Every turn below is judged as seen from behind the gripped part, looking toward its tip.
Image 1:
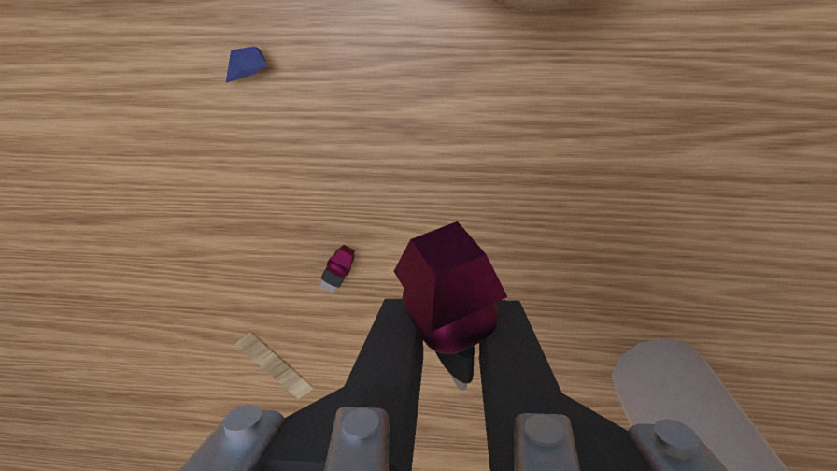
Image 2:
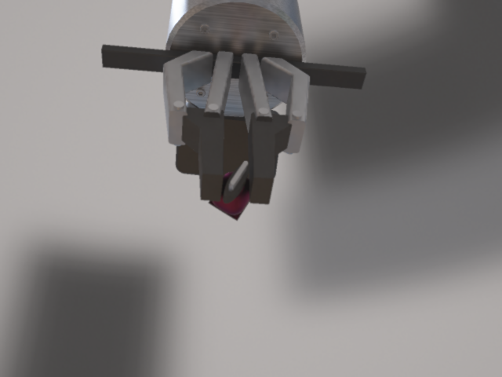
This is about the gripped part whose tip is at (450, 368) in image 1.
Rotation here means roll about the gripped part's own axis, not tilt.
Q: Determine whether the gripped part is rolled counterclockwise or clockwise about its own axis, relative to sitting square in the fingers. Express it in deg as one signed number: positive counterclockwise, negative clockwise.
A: 29.3
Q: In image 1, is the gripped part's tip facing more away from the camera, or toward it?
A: away
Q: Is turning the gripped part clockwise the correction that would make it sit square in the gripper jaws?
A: yes
